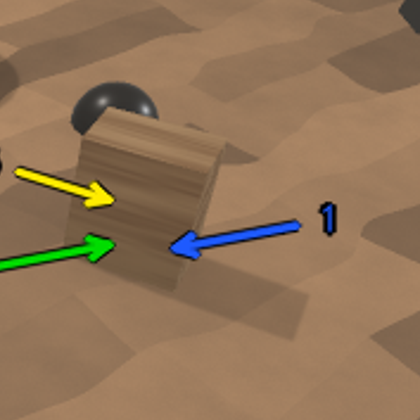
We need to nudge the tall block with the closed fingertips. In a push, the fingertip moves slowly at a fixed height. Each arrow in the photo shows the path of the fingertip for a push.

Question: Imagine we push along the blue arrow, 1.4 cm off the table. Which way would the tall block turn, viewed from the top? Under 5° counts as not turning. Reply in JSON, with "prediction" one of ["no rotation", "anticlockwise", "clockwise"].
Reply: {"prediction": "clockwise"}
